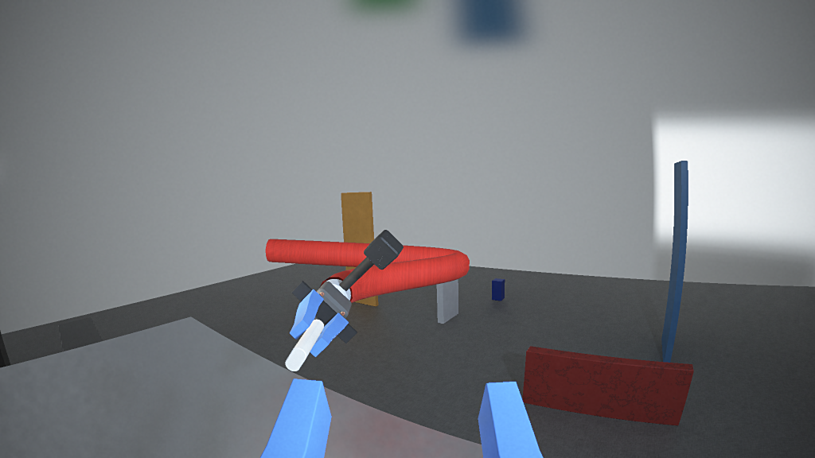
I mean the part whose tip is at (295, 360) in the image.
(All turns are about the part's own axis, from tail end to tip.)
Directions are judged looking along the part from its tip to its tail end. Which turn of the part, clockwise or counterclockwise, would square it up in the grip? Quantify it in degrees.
10.9° clockwise
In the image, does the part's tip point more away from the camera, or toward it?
Toward
